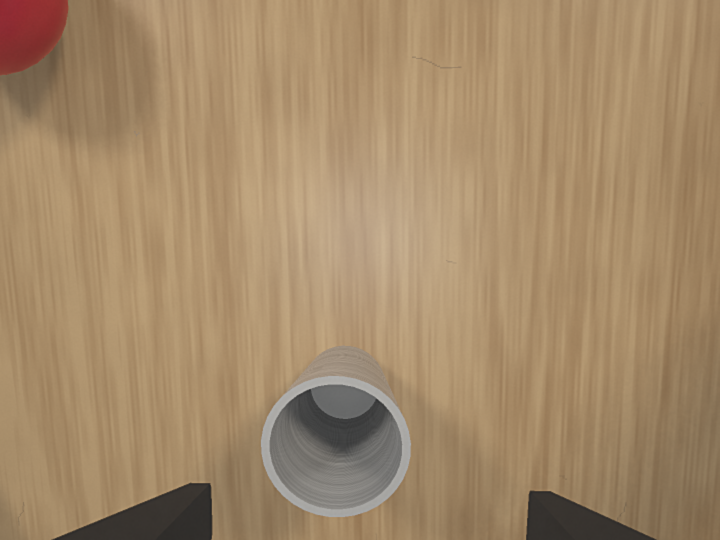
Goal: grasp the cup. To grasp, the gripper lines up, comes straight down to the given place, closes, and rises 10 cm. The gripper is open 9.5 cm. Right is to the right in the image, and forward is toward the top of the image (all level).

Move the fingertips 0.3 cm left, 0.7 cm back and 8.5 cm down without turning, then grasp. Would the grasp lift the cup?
Yes
